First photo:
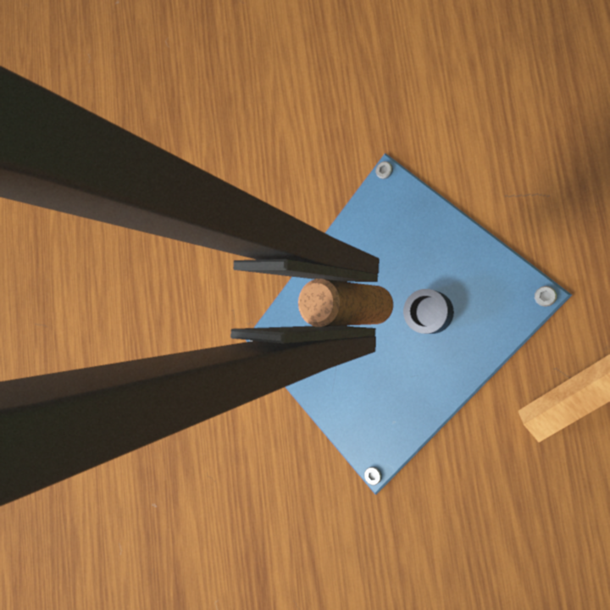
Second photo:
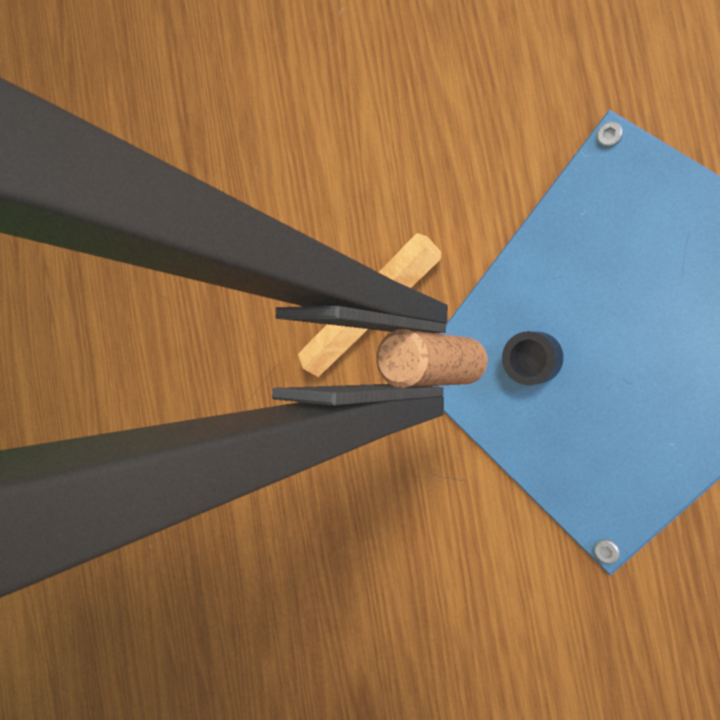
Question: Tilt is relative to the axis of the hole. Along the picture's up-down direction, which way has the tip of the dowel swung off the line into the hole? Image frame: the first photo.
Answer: Upward
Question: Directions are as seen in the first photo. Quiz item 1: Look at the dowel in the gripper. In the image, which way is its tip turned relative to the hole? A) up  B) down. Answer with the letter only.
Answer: A
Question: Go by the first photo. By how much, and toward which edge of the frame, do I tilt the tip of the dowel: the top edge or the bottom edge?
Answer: 3° toward the bottom edge
